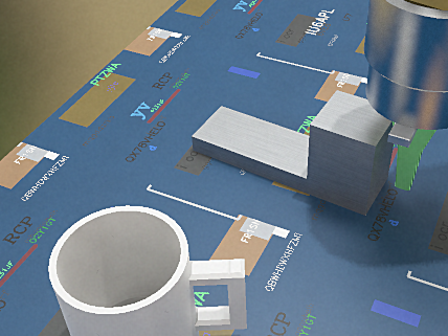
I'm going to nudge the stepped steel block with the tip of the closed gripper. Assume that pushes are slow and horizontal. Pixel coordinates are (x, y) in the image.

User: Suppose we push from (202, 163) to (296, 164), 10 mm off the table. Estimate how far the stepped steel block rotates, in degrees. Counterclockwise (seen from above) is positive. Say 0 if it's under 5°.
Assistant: -15
